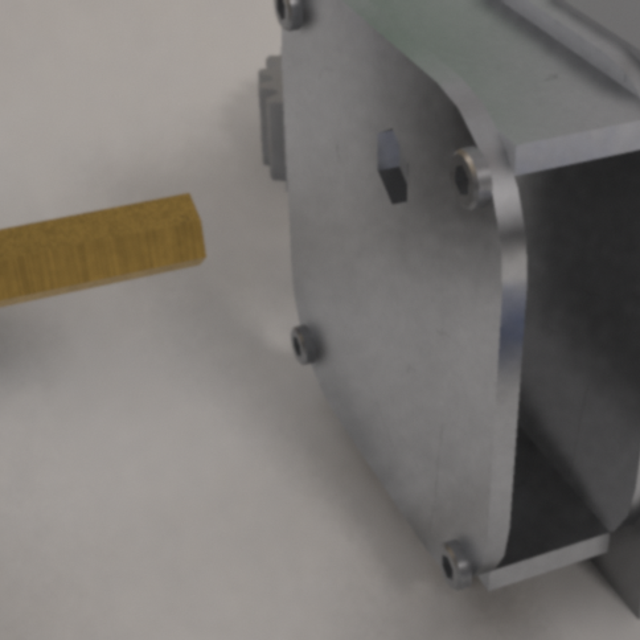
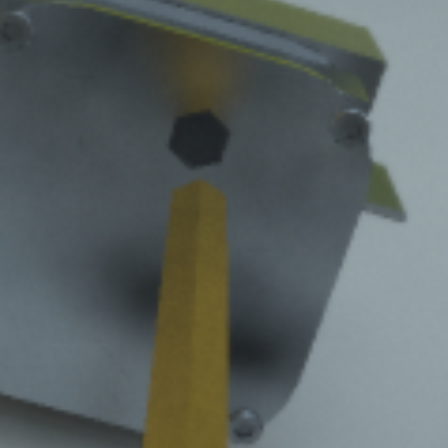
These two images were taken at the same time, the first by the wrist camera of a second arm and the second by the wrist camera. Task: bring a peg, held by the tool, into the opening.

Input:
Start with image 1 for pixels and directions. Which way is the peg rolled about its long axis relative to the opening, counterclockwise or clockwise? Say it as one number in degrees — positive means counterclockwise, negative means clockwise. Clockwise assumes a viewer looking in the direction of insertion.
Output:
11.0
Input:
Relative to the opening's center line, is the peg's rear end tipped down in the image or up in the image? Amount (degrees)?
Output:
up, 0.3 degrees
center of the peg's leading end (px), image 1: (194, 229)
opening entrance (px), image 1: (392, 167)
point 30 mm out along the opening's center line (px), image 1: (104, 225)
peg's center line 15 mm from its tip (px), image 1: (40, 260)
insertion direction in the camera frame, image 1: [0.91, -0.23, 0.34]
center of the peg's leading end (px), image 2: (197, 208)
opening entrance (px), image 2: (198, 139)
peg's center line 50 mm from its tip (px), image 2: (186, 404)
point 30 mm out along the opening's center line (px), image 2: (196, 214)
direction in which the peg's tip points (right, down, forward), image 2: [0.02, -0.39, 0.92]
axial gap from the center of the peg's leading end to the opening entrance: 21.5 mm
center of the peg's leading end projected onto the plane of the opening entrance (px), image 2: (199, 155)
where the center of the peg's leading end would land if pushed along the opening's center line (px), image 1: (394, 187)
